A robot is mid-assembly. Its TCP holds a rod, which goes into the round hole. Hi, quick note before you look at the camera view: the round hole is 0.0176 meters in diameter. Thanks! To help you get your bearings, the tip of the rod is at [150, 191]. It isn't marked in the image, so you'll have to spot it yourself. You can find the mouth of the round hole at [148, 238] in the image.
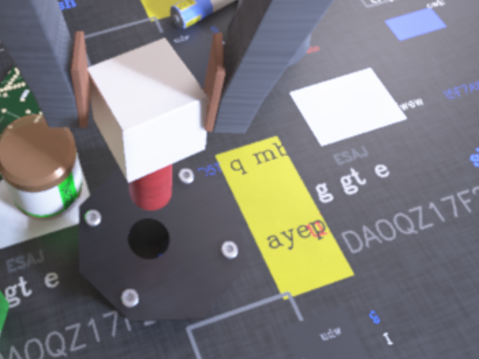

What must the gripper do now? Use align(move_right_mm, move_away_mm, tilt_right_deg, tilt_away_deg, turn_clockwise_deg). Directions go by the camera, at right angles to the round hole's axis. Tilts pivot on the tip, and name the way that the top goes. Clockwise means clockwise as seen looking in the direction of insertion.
align(0.2, -8.4, 3, -5, 0)

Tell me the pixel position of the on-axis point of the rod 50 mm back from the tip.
[146, 112]

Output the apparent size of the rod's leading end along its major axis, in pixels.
42 px

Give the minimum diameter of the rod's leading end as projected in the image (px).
37 px

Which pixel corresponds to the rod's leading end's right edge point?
[171, 192]

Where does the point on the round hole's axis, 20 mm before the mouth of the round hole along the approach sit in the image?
[149, 221]

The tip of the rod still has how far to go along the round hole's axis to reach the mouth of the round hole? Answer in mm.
29.7 mm

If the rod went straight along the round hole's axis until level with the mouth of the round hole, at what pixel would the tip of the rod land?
[149, 219]
